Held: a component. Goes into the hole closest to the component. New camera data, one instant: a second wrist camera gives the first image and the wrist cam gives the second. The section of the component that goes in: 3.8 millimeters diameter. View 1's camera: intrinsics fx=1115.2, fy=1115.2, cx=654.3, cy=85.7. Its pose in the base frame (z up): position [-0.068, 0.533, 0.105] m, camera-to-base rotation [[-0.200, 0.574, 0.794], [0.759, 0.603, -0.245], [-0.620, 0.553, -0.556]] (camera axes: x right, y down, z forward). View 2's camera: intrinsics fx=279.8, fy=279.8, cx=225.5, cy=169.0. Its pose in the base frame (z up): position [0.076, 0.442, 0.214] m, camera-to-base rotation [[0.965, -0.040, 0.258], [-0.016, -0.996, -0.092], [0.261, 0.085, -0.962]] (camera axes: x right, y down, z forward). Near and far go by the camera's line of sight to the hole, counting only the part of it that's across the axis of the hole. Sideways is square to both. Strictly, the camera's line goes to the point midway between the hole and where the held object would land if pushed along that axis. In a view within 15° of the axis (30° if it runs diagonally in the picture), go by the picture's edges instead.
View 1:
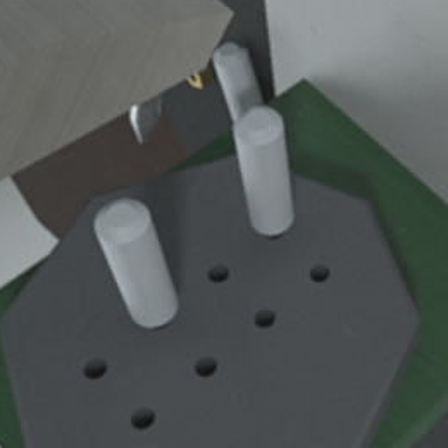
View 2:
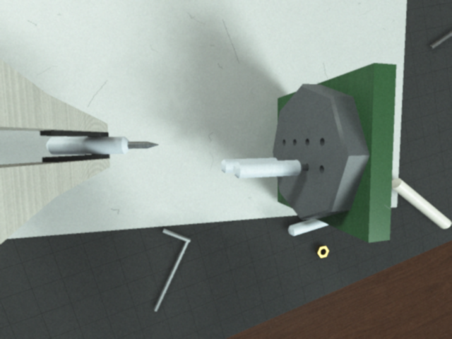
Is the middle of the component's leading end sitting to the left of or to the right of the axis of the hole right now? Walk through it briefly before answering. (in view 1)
Tip at (142, 141), hole at (206, 366)
Gap along the axis ≈ 84.9 mm
Pushed straight in, it lands at (210, 362)
Its miss has a component of 5.5 px to the right
Scale that way ≈ 5.37 px/mm
Offset = 5.5 / 5.37 = 1.0 mm
So: right
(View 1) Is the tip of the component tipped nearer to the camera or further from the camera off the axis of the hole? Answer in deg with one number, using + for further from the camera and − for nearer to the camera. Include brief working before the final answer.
Tip at (142, 141)
10 mm back along its center line: (146, 94)
If it were straight, that would be at (130, 102)
The difference has a component of 5.5 px further from the camera
At about 5.9 px/mm, that's 5.5 / 5.9 = 0.9 mm
Its rear end leans asin(0.9 / 10) = 5° that way, so its tip points nearer to the camera
So: -5
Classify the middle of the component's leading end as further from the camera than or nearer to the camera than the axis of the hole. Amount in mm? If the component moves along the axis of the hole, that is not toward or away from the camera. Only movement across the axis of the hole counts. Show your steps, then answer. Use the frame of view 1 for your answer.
View 1: tip at (142, 141), hole at (206, 366)
View 2: tip at (158, 144), hole at (307, 142)
Let g be the gap along the axis, d the offset away from view 1's camera, and s the offset to the right in view 1
s ≈ 1.0 mm
In view 1 it looks 33.6 mm out along the axis: 0.39 g + 0.92 d = 33.6
In view 2 it looks 73.2 mm out along the axis: 0.85 g + 0.2 d + 0.48 s = 73.2
Solving: g = 85.5 mm, d = 0.3 mm
So: 0.3 mm further
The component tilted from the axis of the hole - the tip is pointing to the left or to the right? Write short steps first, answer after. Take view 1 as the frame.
Tip at (142, 141)
10 mm back along its center line: (146, 94)
If it were straight, that would be at (130, 102)
The difference has a component of 18.0 px to the right
At about 7.92 px/mm, that's 18.0 / 7.92 = 2.3 mm
Its rear end leans asin(2.3 / 10) = 13° that way, so its tip points to the left
So: left
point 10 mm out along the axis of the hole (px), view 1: (200, 347)
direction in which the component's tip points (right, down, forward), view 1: [-0.35, 0.69, 0.63]
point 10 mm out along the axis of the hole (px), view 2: (291, 142)
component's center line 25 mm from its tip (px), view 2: (109, 145)
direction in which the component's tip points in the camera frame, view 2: [1.00, -0.01, 0.01]
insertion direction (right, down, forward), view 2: [0.97, -0.04, 0.26]
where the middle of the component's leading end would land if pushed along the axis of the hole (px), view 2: (306, 142)
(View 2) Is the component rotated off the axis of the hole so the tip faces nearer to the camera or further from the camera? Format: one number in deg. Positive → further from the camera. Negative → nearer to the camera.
-14
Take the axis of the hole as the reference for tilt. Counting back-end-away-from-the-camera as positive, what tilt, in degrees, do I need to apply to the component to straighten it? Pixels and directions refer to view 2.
-14 degrees
